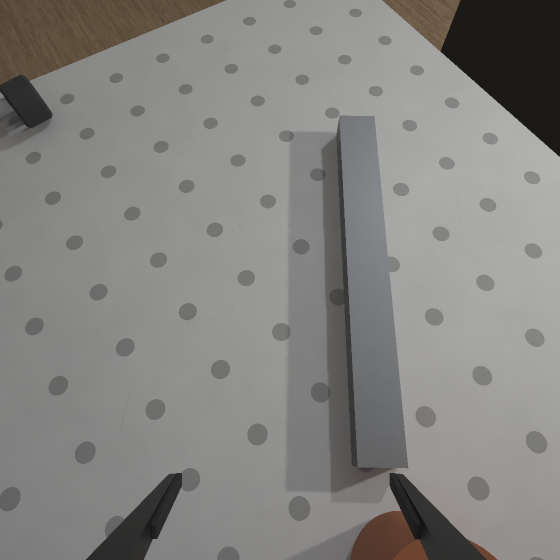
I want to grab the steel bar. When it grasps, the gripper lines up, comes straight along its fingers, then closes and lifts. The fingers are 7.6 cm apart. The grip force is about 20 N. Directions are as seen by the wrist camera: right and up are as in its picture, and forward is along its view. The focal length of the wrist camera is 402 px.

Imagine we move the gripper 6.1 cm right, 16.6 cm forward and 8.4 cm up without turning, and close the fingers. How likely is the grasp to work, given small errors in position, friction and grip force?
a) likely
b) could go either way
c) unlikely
a
